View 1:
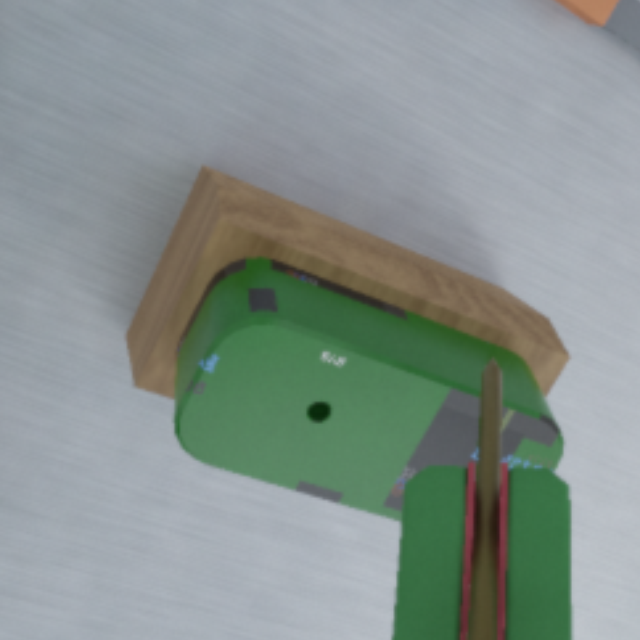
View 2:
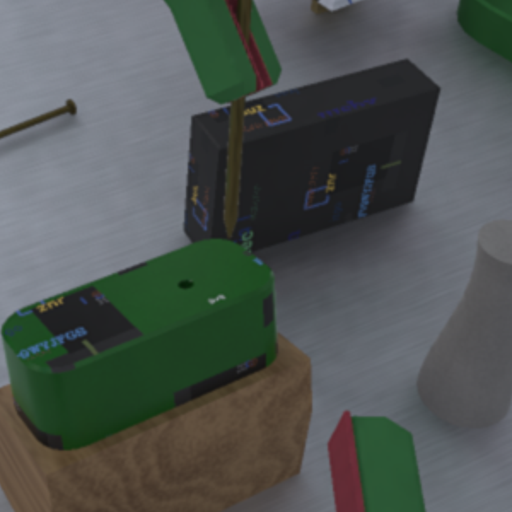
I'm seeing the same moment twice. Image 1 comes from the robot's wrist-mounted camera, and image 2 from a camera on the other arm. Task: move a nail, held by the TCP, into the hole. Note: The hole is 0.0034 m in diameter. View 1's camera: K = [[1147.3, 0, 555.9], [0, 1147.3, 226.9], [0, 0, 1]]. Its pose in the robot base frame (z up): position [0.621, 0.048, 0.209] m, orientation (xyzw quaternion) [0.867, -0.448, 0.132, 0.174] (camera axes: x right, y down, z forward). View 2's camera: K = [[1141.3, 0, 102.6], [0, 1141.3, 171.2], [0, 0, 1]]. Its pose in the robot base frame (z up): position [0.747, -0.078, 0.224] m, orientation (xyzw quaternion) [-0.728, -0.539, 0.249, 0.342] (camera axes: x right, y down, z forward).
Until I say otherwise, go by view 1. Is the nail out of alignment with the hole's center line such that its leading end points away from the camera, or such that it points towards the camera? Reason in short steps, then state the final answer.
If it were straight, the nail would be seen about 33° from end-on
It's seen about 30° from end-on
Its tail end leans 33 - 30 = 3° towards the camera, so its leading end points away from the camera
Final answer: away
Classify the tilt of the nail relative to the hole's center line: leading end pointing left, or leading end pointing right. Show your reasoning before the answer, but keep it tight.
Leading end at (492, 359)
30 mm back along its center line: (486, 521)
If it were straight, that would be at (562, 517)
The difference has a component of 74.4 px left
At about 10.54 px/mm, that's 74.4 / 10.54 = 7.1 mm
Its tail end leans asin(7.1 / 30) = 14° that way, so its leading end points right
Final answer: right
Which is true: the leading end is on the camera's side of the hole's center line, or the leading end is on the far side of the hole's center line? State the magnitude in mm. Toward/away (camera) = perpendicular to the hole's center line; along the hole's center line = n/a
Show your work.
View 1: leading end at (492, 359), hole at (319, 412)
View 2: leading end at (229, 238), hole at (186, 284)
Let g be the gap along the axis, d the offset away from view 1's camera, and s the offset to the right in view 1
s ≈ 23.2 mm
In view 1 it looks -2.2 mm out along the axis: 0.55 g + 0.83 d - 0.1 s = -2.2
In view 2 it looks 7.4 mm out along the axis: 0.84 g + 0.19 d - 0.51 s = 7.4
Solving: g = 26.9 mm, d = -17.7 mm
Final answer: 17.7 mm to the camera's side
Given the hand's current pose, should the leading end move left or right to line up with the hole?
left
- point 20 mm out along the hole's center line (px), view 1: (333, 497)
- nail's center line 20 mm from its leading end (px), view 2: (236, 127)
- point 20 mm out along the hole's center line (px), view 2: (178, 200)
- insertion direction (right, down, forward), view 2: [0.11, 0.88, 0.46]
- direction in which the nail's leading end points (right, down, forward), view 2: [-0.03, 0.96, 0.27]
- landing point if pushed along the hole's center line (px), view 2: (237, 361)
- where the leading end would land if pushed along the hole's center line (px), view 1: (449, 261)
